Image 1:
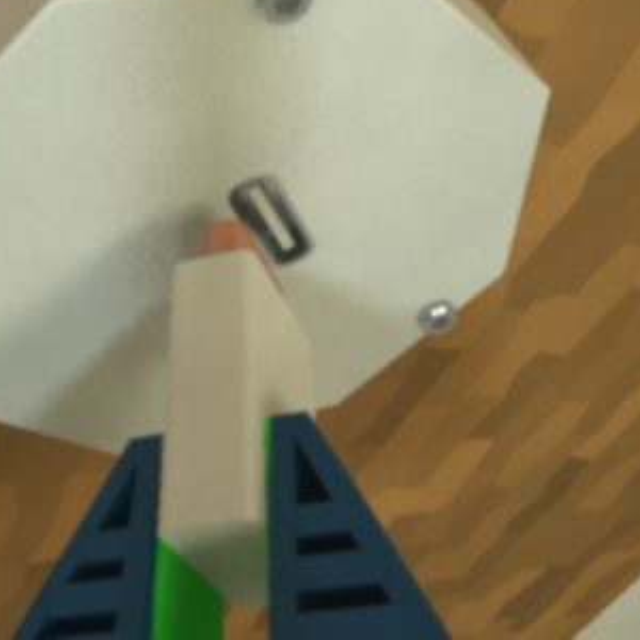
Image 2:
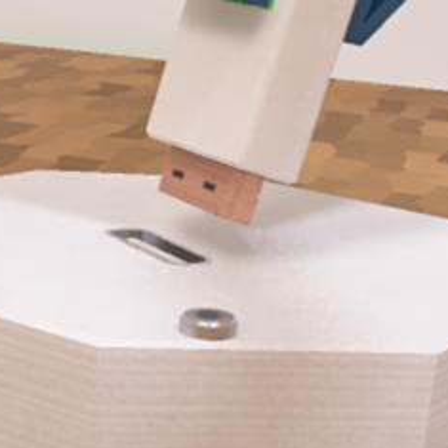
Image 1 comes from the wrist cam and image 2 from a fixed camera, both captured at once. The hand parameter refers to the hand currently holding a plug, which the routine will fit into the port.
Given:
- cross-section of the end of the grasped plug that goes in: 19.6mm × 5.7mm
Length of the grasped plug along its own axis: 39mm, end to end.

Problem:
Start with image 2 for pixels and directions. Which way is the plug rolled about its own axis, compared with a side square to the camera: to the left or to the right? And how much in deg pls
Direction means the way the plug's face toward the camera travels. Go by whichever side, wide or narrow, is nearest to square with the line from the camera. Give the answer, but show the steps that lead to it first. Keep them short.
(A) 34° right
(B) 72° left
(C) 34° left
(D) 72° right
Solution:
Across its leading end, its midline runs from (186, 202) to (217, 211)
Square to the camera, that would run from (183, 201) to (221, 213)
So it's rolled about 34° to the right
Final answer: A
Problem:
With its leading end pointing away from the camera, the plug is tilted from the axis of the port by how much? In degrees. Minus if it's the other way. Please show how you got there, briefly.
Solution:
If it were straight, the plug would be seen about 78° from end-on
It's seen about 87° from end-on
Its back end leans 87 - 78 = 9° further from the camera, so its leading end points nearer to the camera
Final answer: -9
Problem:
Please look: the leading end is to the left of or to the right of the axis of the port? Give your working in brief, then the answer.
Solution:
Leading end at (202, 207), port at (157, 246)
Gap along the axis ≈ 6.1 mm
Pushed straight in, it lands at (199, 248)
Its miss has a component of 41.8 px to the right
Scale that way ≈ 6.89 px/mm
Offset = 41.8 / 6.89 = 6.1 mm
Final answer: right
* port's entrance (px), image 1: (273, 223)
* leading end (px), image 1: (244, 259)
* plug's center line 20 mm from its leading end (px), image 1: (245, 397)
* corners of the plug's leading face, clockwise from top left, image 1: (200, 224), (239, 215), (285, 291), (249, 298)
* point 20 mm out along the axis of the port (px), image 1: (316, 336)
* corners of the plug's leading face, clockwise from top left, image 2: (152, 188), (183, 197), (255, 227), (222, 218)
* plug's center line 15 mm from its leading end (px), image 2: (234, 105)
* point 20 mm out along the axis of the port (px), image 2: (166, 105)
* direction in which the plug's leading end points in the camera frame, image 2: [-0.30, 0.93, 0.22]
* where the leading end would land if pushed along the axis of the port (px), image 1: (234, 227)
